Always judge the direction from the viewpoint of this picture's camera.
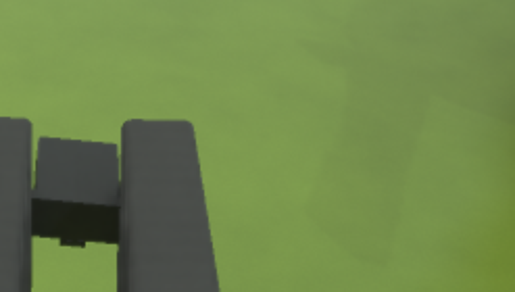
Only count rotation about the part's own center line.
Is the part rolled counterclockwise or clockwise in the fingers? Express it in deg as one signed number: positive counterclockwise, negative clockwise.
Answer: -5
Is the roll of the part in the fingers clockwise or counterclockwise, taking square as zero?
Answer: clockwise
